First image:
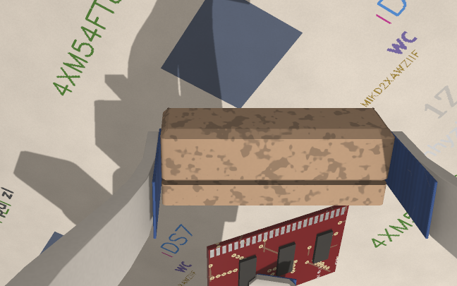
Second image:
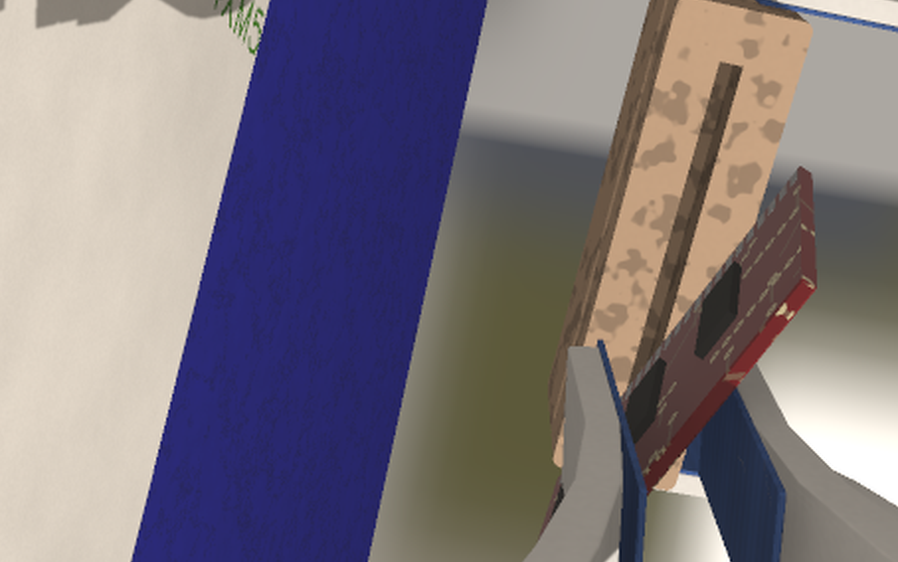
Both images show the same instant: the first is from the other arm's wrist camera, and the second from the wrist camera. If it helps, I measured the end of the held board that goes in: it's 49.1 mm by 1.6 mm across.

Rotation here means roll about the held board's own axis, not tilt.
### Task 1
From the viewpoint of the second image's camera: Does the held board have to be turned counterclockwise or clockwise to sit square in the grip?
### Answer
counterclockwise
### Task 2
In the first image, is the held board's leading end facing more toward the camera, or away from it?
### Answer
toward
